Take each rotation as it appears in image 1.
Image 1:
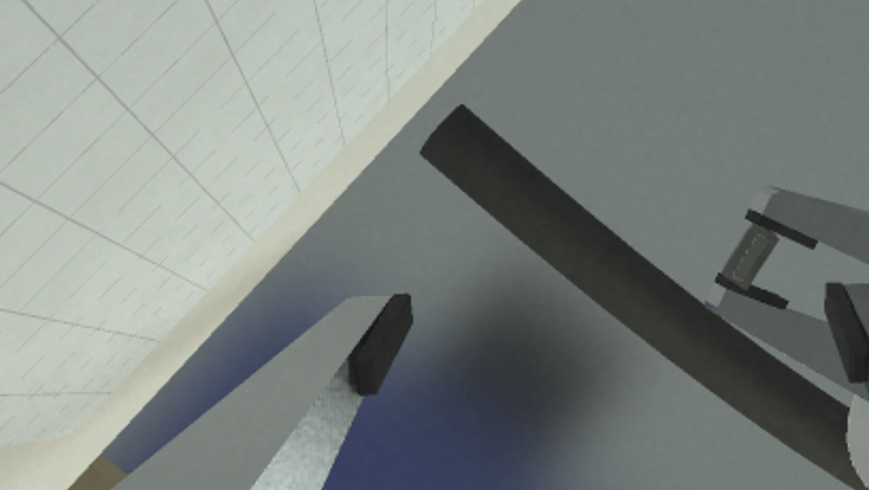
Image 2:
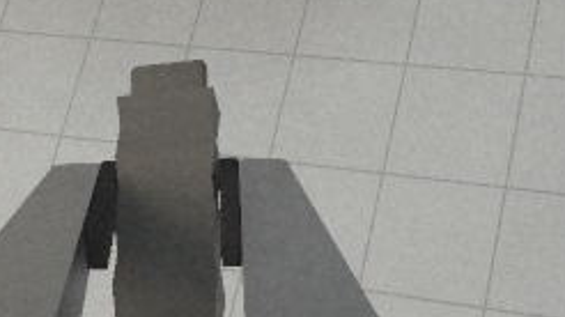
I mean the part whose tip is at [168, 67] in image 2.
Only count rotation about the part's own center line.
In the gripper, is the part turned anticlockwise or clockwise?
clockwise
